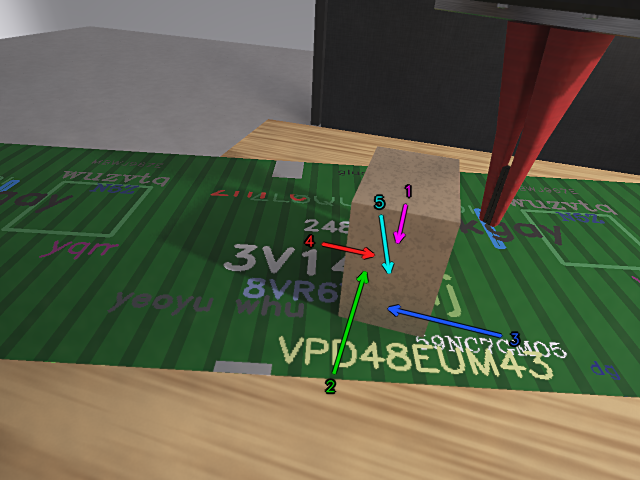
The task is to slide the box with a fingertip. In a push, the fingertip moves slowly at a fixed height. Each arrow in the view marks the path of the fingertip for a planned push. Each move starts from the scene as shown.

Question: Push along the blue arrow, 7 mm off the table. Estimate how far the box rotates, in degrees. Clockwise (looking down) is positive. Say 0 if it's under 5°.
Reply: 38

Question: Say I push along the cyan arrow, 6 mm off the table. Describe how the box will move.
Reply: It slides along with almost no turn.

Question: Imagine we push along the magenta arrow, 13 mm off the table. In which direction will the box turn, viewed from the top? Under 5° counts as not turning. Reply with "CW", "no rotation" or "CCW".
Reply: no rotation
